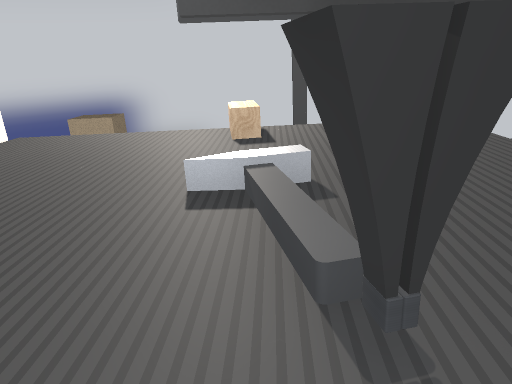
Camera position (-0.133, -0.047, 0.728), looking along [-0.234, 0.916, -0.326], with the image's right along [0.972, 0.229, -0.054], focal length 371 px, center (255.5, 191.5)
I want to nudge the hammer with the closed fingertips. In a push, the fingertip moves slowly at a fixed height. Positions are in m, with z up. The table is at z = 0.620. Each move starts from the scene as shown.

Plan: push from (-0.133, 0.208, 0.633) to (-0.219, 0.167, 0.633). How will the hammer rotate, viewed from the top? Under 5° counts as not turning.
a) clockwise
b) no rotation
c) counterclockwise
a

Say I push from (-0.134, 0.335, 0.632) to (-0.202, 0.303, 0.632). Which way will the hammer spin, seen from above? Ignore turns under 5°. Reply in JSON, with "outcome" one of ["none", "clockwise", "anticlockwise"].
{"outcome": "anticlockwise"}

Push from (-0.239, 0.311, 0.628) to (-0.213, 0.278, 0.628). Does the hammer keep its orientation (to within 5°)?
Yes.
